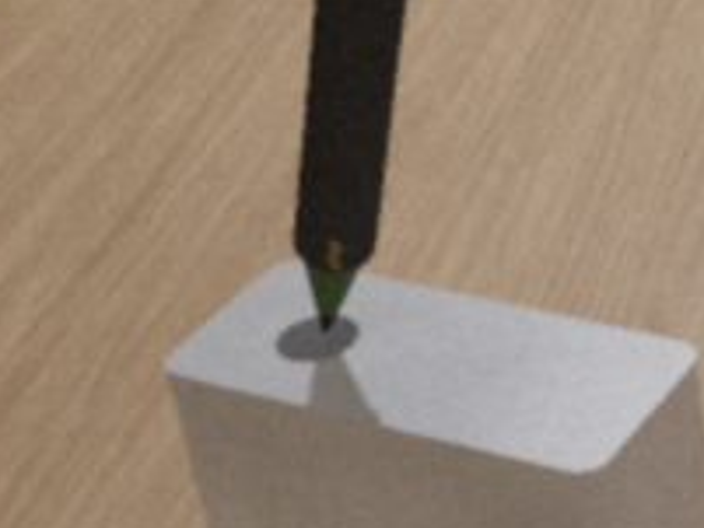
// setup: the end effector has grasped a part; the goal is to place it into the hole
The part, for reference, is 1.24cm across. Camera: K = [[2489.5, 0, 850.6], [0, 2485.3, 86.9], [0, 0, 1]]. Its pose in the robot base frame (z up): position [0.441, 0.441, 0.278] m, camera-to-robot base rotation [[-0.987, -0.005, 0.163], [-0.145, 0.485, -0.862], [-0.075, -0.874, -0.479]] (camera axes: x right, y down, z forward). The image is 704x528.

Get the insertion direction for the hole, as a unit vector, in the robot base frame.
[0.00, 0.00, -1.00]
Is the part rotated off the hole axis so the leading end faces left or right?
left
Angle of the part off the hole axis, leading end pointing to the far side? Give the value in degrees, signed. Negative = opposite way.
19
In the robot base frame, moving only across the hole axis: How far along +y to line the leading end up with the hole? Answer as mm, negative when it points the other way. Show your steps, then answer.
Move right ≈ -1.4 mm, along [-0.90, -0.43, 0.00]
Move to the far side ≈ -1.4 mm, along [0.43, -0.90, 0.00]
y: -1.4 × -0.43 + -1.4 × -0.9 = 1.9 mm
Answer: 1.9
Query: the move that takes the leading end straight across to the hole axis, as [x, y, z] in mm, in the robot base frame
[0.7, 1.9, 0.0]
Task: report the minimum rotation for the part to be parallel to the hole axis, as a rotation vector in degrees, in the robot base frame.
[12, 18, 0]
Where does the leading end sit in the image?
(325, 329)
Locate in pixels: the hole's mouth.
(317, 338)
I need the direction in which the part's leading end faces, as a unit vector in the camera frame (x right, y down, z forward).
[-0.21, 0.72, 0.67]
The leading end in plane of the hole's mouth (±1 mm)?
yes
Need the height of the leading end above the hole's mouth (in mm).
0.4
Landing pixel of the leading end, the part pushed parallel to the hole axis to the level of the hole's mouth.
(325, 331)
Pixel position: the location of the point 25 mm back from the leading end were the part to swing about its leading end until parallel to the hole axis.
(295, 191)
